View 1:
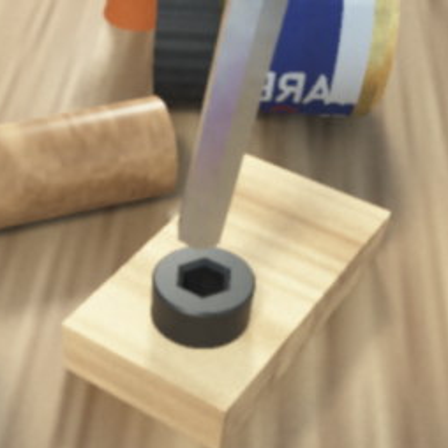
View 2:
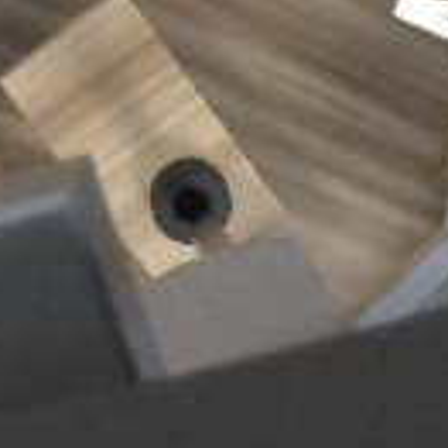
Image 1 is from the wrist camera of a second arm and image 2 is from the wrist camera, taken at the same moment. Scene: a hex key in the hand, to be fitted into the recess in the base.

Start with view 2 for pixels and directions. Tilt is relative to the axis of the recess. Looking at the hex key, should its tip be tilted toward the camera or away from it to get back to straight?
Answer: toward
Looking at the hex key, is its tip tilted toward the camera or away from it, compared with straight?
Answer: away
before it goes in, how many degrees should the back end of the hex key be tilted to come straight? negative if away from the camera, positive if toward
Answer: -4°
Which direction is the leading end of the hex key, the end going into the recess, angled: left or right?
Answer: left
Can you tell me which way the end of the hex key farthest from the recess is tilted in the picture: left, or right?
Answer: Right
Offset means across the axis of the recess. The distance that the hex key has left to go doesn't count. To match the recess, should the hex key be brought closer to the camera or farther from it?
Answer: Closer
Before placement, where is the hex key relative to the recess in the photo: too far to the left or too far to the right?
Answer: It's too far to the right.
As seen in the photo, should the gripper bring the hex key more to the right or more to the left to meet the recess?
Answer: It should bring it more to the left.
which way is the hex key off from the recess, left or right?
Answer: right
